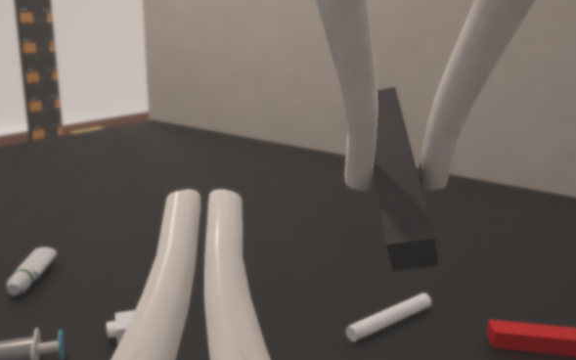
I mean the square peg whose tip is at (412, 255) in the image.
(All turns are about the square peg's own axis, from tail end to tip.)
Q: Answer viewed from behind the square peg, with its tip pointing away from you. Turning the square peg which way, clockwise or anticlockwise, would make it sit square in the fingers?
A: Anticlockwise

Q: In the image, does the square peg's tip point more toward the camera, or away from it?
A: Toward
